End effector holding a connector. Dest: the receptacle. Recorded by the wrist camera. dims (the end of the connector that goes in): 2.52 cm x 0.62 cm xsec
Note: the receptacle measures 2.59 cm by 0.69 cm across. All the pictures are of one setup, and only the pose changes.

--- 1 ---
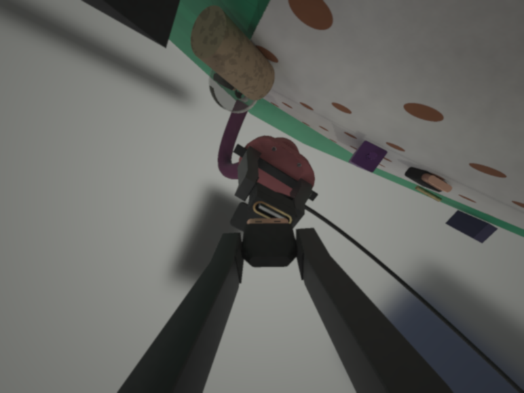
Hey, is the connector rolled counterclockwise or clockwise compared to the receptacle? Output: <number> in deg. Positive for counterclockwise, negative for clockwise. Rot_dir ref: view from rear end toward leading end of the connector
+31

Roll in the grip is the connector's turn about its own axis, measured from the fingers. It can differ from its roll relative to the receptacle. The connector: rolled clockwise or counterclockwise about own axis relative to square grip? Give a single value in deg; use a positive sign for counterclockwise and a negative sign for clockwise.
-4

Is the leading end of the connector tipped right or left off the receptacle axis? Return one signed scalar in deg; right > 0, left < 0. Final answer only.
0

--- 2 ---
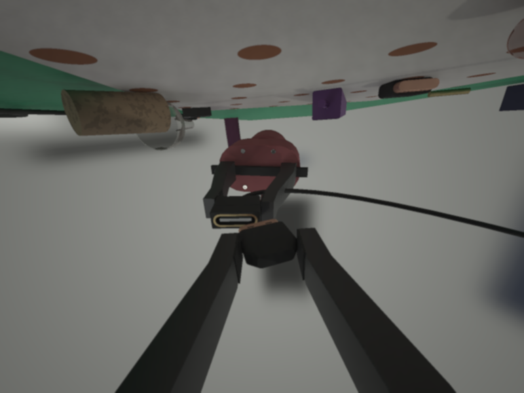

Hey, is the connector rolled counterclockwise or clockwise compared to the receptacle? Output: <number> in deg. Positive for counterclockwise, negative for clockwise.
+3

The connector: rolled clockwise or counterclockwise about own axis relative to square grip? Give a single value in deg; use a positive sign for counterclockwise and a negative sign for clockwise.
+1

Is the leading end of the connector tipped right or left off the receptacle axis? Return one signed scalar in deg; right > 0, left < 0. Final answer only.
-15
